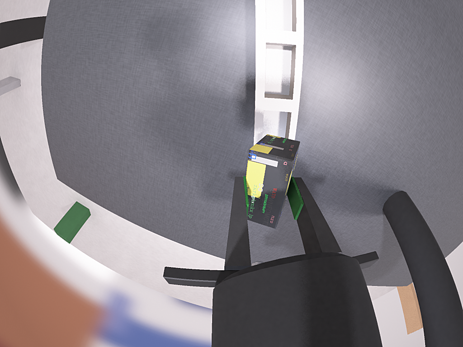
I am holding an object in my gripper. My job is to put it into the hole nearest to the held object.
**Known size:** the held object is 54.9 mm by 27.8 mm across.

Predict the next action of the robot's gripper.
Tilt the object's rear end 14° right and 12° away from the camera, pivoting on its leading end. Twist it 3° counterclockwise, as seen from its rear end. Move the object 2.2 mm right and 8.4 mm towards the camera. Then guide it straight in.
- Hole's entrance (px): (275, 136)
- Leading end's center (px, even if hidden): (278, 167)
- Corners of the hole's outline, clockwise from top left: (263, 110), (291, 112), (285, 159), (261, 157)
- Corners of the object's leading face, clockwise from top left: (268, 135), (299, 142), (286, 197), (259, 189)
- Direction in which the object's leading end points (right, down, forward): [0.42, -0.40, 0.81]
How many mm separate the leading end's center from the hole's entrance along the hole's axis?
Unclear at this size: about 35 to 56 mm. A closer look would settle it.
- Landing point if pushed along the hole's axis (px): (274, 143)
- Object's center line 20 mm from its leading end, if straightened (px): (279, 181)
